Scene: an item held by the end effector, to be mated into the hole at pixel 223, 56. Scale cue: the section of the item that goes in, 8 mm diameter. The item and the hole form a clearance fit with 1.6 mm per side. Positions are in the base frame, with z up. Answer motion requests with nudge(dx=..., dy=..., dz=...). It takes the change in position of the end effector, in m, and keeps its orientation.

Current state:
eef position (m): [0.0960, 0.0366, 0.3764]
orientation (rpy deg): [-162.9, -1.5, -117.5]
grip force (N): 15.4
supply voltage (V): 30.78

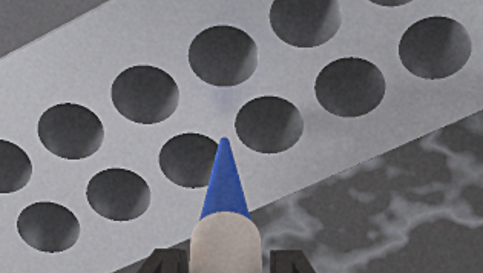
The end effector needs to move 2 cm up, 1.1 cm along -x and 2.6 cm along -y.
nudge(dx=-0.0110, dy=-0.0260, dz=0.0200)
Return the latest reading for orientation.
[-162.9, -1.5, -117.5]
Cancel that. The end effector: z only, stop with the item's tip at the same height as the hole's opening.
nudge(dx=0.0000, dy=0.0000, dz=-0.0041)
